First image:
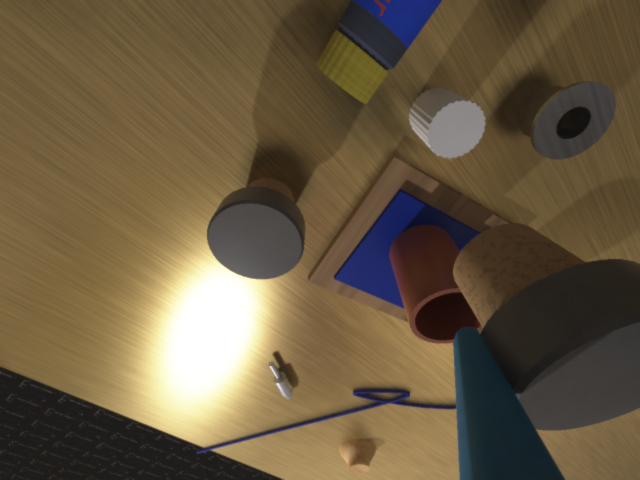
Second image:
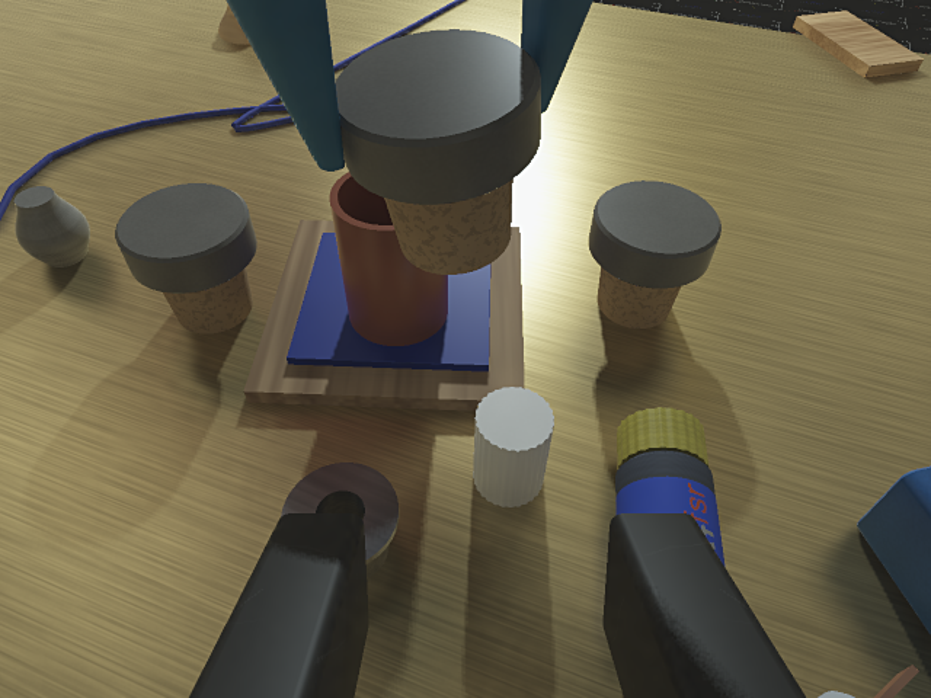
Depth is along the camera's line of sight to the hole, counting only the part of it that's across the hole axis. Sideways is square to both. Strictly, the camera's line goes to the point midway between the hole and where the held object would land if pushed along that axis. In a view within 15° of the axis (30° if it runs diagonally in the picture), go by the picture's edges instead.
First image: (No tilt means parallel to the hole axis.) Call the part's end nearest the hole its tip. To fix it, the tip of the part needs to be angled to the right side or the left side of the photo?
It needs to be angled to the right side.

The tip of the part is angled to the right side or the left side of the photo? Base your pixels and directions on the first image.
It is angled to the left side.

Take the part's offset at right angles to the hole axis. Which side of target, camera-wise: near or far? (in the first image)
Near.

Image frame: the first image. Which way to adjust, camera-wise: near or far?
Far.

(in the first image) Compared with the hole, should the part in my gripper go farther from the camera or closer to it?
It should go farther from the camera.

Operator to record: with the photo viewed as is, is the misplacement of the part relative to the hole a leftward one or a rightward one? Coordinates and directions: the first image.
Rightward

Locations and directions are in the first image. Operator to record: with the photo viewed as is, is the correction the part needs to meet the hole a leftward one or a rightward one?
Leftward

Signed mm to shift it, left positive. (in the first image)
20.8 mm
